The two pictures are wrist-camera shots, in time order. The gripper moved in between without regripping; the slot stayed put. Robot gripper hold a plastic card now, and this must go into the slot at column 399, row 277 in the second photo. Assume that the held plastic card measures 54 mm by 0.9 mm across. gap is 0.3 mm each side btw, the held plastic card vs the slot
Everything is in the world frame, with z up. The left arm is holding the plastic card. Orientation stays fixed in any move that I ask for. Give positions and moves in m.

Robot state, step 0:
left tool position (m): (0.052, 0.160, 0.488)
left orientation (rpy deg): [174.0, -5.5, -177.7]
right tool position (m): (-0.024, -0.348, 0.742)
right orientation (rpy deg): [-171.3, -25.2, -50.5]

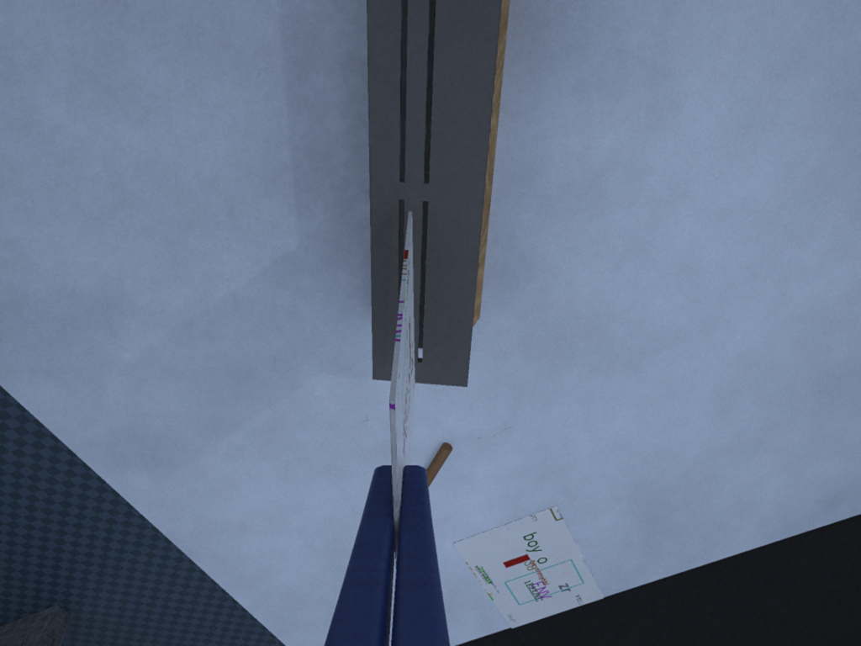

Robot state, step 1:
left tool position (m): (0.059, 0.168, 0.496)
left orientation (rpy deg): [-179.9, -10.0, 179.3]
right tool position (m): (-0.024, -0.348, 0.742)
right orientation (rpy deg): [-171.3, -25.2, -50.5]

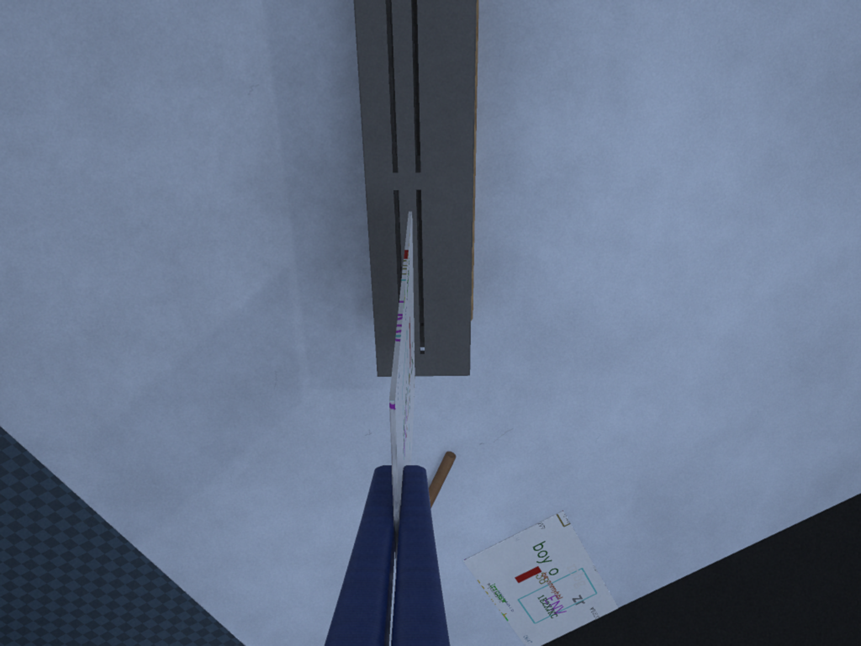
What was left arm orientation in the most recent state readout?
[-179.9, -10.0, 179.3]
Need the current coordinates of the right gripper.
(-0.024, -0.348, 0.742)
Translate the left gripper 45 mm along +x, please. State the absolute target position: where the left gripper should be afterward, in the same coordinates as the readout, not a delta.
(0.104, 0.168, 0.496)
